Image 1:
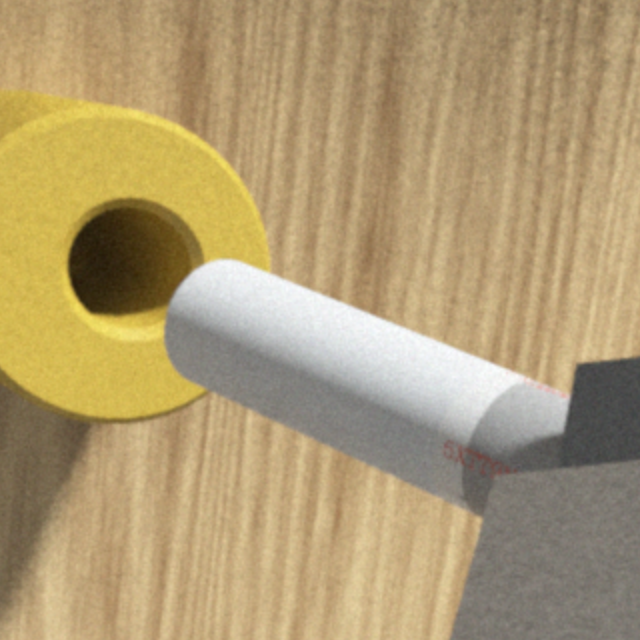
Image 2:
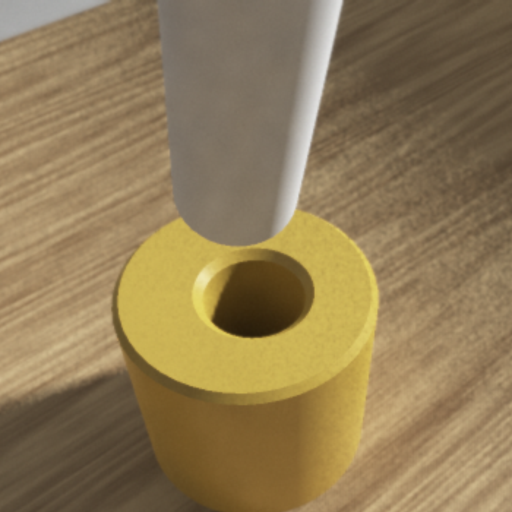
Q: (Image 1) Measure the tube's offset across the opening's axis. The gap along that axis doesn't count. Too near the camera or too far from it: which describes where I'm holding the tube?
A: Too far from it.
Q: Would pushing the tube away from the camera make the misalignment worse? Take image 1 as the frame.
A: Yes
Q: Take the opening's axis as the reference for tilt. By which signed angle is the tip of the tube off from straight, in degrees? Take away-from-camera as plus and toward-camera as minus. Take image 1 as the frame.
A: -19°
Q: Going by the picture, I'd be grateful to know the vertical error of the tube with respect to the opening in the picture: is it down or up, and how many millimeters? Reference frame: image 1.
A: Down, 3.1 mm
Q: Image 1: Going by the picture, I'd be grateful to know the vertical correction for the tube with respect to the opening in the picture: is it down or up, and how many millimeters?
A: Up, 3.1 mm
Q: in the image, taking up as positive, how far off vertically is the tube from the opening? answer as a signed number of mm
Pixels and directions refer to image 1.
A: -3.1 mm
